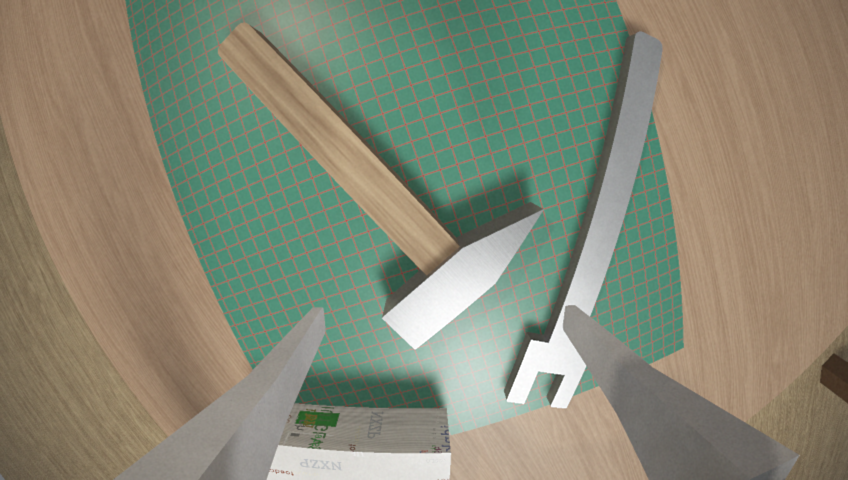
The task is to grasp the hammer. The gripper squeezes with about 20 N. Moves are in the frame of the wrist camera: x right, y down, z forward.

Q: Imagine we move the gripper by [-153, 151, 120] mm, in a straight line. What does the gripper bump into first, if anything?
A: The box
